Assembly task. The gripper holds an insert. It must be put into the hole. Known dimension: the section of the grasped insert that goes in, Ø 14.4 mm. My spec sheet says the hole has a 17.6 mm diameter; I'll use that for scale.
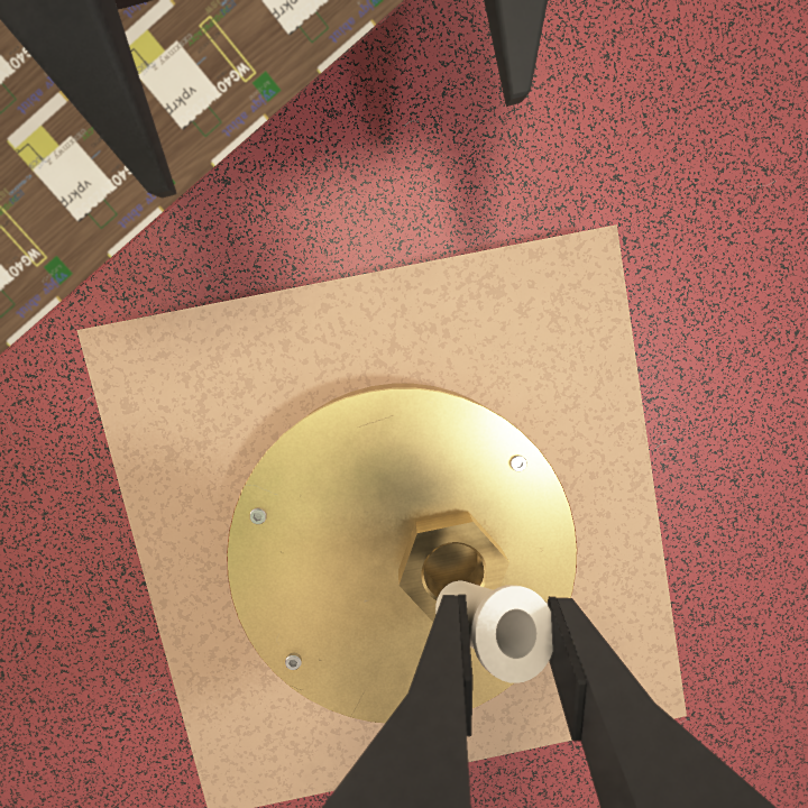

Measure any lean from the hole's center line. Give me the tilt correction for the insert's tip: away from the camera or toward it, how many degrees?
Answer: Toward the camera, 14.5°
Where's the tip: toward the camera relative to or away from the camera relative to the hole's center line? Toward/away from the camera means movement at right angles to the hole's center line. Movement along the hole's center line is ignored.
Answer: away
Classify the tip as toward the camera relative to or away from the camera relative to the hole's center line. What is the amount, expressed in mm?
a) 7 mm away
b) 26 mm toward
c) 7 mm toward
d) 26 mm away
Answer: a
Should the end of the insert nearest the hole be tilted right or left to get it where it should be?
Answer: right
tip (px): [460, 608]
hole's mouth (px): [454, 573]
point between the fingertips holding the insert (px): [505, 619]
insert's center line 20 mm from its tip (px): [492, 622]
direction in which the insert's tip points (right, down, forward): [-0.30, 0.22, 0.93]
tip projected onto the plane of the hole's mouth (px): [457, 598]
